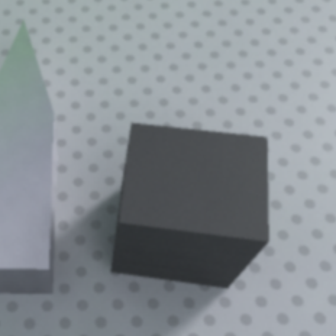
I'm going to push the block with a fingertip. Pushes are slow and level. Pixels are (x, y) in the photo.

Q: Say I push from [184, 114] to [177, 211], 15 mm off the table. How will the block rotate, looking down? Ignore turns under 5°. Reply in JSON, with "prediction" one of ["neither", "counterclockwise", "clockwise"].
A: {"prediction": "neither"}
